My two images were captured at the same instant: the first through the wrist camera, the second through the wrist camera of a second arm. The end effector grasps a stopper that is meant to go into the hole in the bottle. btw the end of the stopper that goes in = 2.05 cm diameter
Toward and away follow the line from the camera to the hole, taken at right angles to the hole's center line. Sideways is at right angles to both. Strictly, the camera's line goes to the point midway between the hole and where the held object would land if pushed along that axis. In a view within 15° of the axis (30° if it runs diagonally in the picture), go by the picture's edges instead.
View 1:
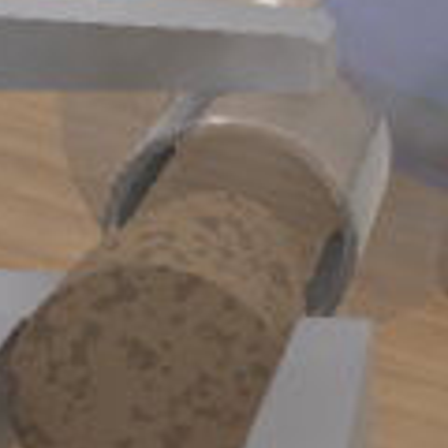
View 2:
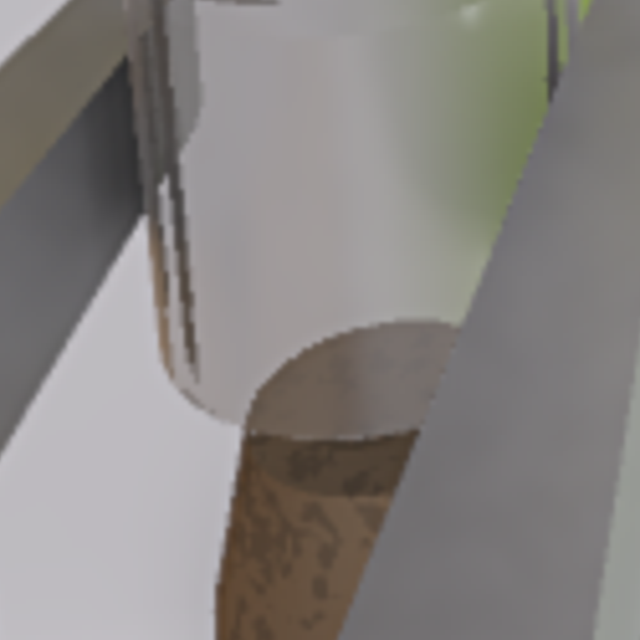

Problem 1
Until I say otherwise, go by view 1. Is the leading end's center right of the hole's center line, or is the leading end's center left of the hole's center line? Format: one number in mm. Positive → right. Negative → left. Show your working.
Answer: Leading end at (214, 272), hole at (230, 240)
Gap along the axis ≈ 6.6 mm
Pushed straight in, it lands at (230, 242)
Its miss has a component of 1.3 px right
Scale that way ≈ 10.9 px/mm
Offset = 1.3 / 10.9 = 0.1 mm
Answer: +0.1
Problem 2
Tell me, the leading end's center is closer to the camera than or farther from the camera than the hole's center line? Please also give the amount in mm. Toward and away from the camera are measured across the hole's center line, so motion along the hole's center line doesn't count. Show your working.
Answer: View 1: leading end at (214, 272), hole at (230, 240)
View 2: leading end at (384, 404), hole at (381, 304)
Let g be the gap along the axis, d the offset away from view 1's camera, and s the offset to the right in view 1
s ≈ 0.1 mm
In view 1 it looks 3.1 mm out along the axis: 0.44 g + 0.9 d = 3.1
In view 2 it looks 5.4 mm out along the axis: 0.83 g + 0.11 d - 0.55 s = 5.4
Solving: g = 6.5 mm, d = 0.2 mm
Answer: Farther, 0.2 mm
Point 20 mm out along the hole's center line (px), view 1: (177, 340)
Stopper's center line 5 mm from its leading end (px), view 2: (390, 478)
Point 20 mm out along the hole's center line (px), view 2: (403, 601)
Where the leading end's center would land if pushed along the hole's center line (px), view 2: (377, 304)
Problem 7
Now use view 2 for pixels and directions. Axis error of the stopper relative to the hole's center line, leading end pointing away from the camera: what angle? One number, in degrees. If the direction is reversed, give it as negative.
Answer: 0
